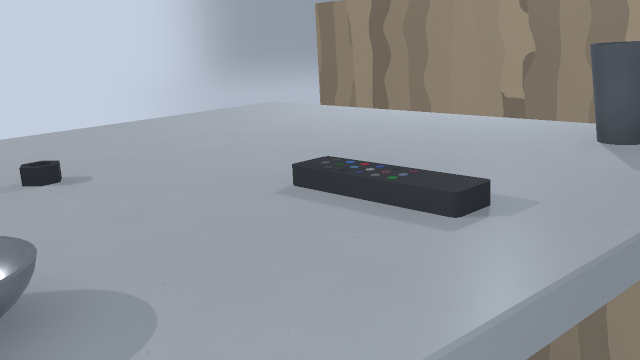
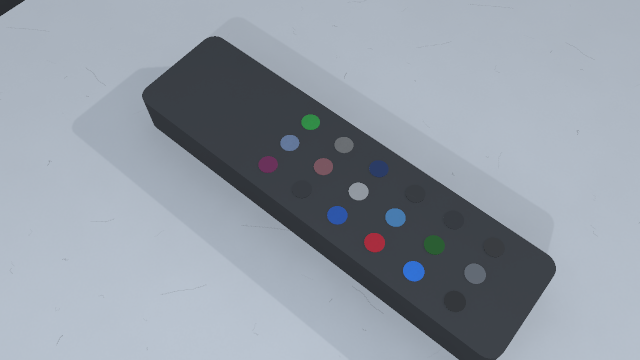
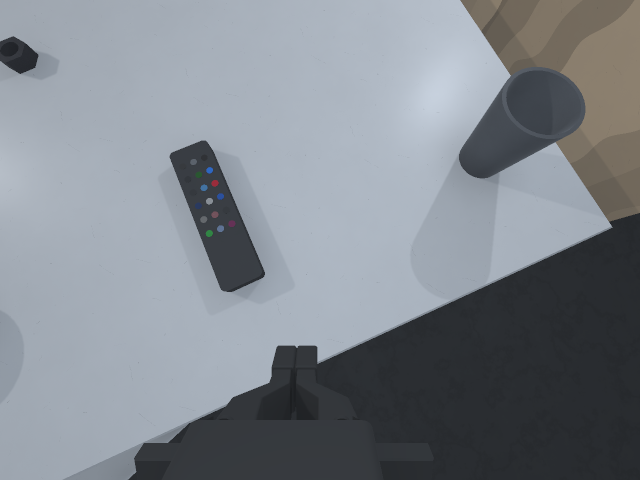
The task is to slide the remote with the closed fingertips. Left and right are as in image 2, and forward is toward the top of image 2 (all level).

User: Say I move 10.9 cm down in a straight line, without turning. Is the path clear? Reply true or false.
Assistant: true
